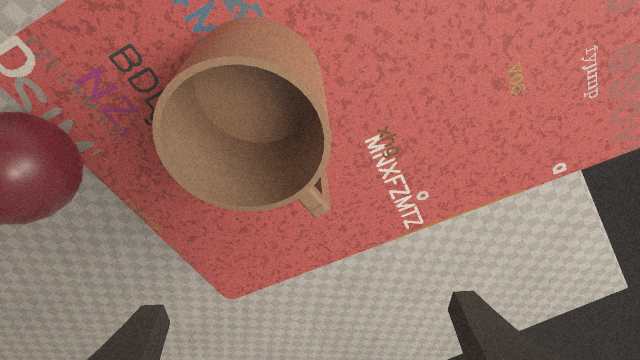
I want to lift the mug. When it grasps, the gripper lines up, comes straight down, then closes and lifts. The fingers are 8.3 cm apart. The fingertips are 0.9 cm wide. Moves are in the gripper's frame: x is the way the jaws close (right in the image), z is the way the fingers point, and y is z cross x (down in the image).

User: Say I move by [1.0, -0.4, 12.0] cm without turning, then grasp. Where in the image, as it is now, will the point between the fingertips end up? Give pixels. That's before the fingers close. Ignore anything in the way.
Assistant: [321, 113]

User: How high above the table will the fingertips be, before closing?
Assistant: 4.9 cm

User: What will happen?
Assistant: It's held firmly, and lifts cleanly.
